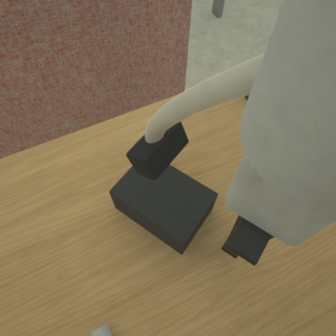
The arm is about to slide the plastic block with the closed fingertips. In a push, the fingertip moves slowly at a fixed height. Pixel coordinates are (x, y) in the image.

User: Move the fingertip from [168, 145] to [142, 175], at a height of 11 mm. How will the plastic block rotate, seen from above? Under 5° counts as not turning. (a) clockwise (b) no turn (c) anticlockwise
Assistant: c
